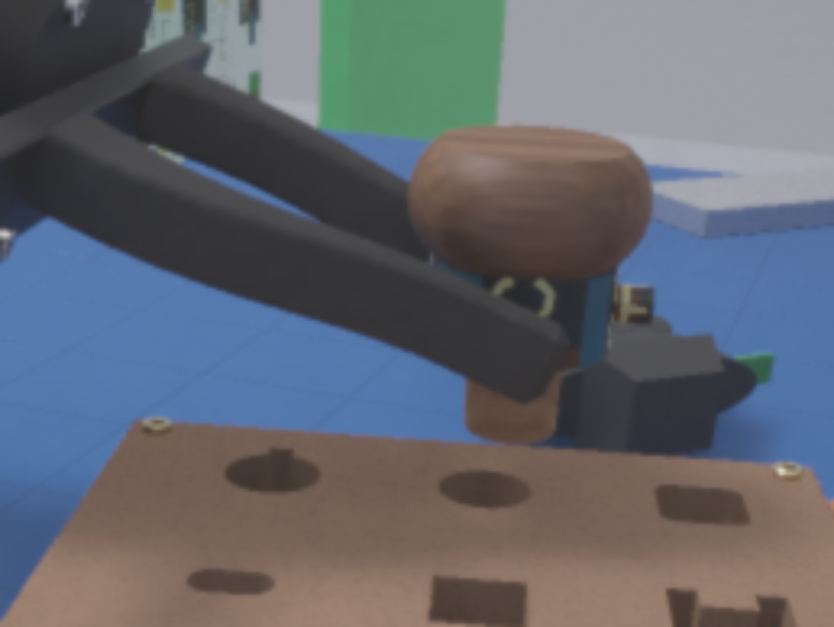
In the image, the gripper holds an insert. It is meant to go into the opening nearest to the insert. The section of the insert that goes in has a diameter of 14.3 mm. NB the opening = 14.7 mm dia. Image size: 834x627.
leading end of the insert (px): (508, 427)
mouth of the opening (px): (484, 488)
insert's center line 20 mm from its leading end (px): (520, 302)
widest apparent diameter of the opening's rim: 93 px
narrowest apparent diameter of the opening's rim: 37 px
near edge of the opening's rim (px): (482, 507)
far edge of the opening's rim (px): (486, 470)
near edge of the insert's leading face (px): (507, 443)
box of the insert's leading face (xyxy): [465, 411, 552, 444]
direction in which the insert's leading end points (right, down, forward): [-0.04, 0.89, 0.45]
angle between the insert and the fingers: 69.2°
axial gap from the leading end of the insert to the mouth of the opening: 10.6 mm
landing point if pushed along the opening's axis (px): (503, 490)
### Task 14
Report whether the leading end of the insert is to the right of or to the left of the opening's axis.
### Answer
right
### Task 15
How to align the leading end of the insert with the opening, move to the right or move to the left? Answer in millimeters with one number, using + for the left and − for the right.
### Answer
2.9
